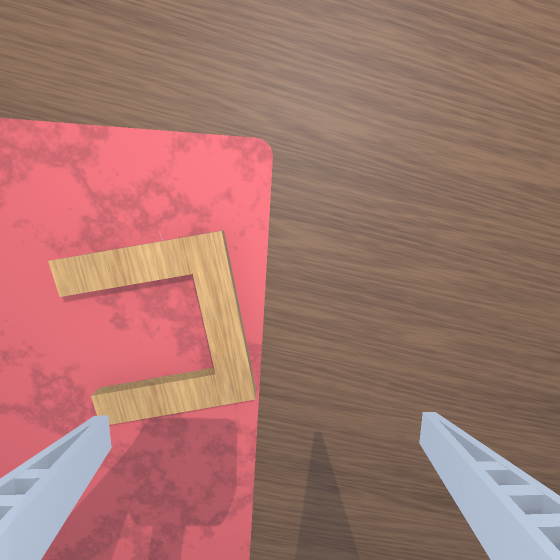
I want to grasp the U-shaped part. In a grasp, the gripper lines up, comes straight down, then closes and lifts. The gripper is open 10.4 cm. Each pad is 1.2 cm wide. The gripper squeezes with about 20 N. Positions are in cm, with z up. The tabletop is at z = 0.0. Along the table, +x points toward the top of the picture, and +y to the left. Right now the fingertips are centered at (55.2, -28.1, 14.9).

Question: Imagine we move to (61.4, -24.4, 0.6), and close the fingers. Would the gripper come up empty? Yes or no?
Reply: Yes

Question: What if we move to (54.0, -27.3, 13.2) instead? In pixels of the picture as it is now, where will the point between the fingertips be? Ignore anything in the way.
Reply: (248, 429)

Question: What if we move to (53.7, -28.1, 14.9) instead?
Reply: (269, 468)
